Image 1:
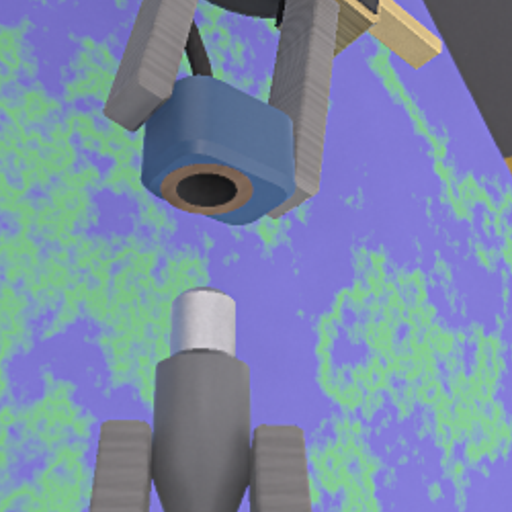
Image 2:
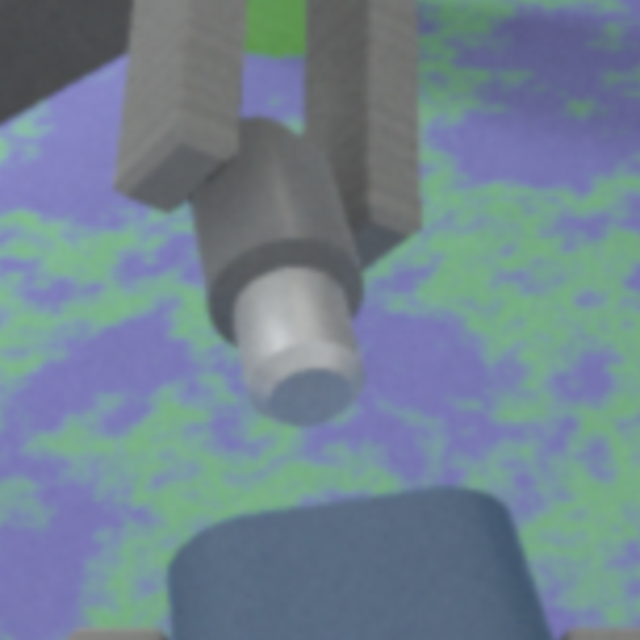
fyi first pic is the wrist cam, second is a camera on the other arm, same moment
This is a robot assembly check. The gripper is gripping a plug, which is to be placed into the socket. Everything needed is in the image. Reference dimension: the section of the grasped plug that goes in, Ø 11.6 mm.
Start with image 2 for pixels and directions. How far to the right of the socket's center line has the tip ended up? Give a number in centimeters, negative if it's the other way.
-0.1

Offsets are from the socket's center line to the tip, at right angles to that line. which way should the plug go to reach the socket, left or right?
right

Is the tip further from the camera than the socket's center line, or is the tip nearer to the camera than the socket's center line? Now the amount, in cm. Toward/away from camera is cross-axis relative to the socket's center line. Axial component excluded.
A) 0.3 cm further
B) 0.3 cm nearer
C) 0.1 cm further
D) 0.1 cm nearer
C

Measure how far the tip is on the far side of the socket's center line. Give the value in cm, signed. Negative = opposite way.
0.1

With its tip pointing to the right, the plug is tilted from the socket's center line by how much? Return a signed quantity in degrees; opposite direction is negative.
0
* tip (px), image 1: (203, 296)
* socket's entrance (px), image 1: (206, 190)
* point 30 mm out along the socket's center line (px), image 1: (203, 334)
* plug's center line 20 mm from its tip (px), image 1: (202, 403)
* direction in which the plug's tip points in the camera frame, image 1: [0.03, -0.88, 0.48]
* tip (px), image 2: (310, 397)
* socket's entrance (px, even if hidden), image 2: (364, 568)
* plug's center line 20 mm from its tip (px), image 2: (277, 260)
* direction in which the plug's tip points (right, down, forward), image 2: [0.19, 0.66, -0.73]
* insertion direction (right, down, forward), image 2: [0.18, 0.65, -0.73]
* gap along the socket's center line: 2.2 cm
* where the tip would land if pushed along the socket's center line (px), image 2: (352, 582)
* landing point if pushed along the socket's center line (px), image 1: (206, 195)

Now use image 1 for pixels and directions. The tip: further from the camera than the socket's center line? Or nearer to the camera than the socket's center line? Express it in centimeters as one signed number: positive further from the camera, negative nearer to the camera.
0.2

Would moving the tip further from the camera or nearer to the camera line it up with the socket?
nearer
